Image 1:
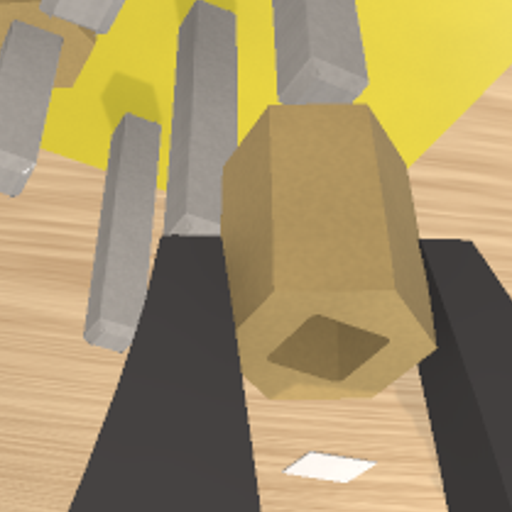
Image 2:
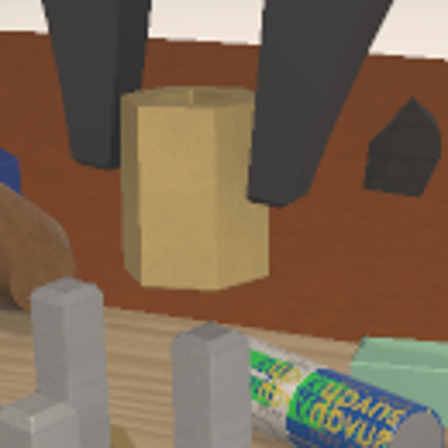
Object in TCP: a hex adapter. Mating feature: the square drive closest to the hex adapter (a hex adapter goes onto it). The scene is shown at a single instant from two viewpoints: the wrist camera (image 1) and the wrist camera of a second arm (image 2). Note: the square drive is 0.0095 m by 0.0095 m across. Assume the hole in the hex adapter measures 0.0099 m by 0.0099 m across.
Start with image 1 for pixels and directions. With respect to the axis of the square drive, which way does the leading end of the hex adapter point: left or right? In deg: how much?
Left, 1°
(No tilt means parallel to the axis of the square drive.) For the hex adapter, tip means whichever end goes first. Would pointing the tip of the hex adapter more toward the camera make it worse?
No
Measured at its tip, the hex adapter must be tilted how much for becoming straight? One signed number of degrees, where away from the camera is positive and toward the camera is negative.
-5°
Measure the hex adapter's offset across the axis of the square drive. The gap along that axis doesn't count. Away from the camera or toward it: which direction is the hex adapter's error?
Away from the camera.
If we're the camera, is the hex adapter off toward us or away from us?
away from us
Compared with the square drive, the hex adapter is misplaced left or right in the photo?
Left
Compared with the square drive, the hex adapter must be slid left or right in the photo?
Right
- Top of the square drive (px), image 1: (324, 100)
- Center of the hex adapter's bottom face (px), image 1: (315, 164)
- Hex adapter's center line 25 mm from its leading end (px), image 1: (326, 324)
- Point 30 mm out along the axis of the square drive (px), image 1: (339, 287)
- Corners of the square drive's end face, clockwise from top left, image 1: (314, 71), (363, 92), (332, 127), (284, 108)
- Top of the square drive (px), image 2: (209, 331)
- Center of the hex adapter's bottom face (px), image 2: (195, 272)
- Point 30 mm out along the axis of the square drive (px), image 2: (203, 152)
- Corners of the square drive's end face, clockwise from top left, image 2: (175, 332), (208, 318), (243, 330), (210, 343)
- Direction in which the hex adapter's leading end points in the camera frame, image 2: [0.05, 0.92, 0.39]
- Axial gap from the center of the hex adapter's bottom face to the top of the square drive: 10.4 mm
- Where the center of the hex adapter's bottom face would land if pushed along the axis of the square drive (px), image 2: (197, 333)
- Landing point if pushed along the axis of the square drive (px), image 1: (310, 107)
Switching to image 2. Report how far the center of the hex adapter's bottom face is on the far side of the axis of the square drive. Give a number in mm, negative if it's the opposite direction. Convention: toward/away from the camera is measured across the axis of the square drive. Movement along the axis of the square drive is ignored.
-0.8
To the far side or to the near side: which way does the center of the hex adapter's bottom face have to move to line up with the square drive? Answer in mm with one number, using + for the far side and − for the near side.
0.8
